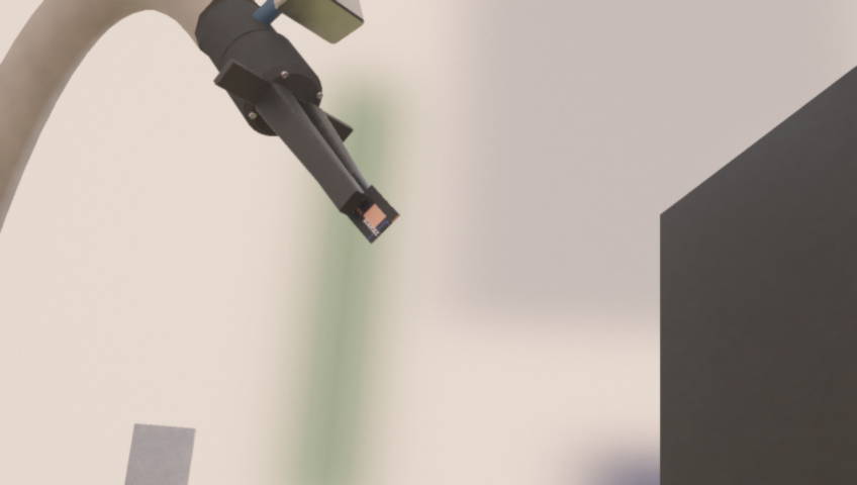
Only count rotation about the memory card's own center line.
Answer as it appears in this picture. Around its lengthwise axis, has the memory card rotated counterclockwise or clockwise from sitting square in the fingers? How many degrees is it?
Clockwise, 11 degrees
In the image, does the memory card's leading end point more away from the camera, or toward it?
Toward
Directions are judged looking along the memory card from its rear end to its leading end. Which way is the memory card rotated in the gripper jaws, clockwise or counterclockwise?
Counterclockwise
